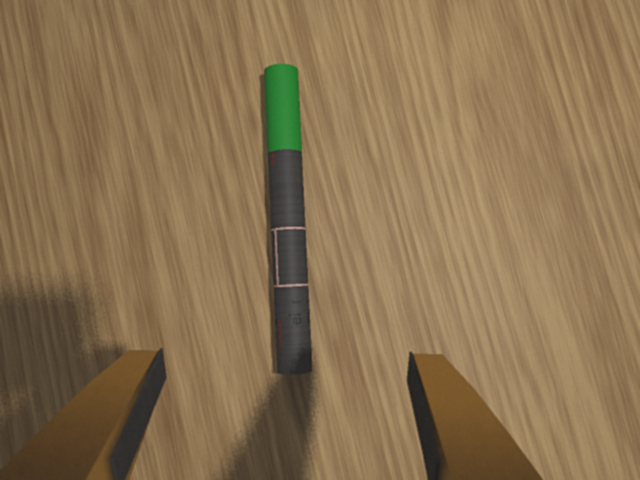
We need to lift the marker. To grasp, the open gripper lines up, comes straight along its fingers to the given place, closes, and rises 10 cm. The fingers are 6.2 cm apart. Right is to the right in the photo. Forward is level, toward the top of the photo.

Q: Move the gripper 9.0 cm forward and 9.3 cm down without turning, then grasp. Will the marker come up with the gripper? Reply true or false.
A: false

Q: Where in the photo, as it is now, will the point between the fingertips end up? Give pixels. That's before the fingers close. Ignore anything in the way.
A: (299, 128)

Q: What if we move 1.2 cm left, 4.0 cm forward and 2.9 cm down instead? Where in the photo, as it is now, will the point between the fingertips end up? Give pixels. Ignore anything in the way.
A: (255, 222)

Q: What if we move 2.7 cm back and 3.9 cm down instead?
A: (293, 432)

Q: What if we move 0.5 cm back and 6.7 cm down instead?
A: (296, 351)

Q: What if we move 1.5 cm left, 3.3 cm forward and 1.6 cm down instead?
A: (238, 242)

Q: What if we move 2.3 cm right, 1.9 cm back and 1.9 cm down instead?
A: (368, 422)

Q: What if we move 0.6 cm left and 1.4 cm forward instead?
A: (264, 308)

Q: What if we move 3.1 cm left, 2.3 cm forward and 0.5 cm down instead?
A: (173, 273)
